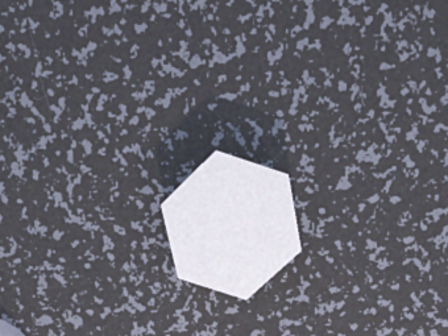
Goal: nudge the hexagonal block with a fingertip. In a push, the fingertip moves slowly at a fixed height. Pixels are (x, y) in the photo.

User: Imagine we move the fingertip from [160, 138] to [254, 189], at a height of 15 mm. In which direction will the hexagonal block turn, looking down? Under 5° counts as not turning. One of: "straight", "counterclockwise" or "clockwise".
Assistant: clockwise
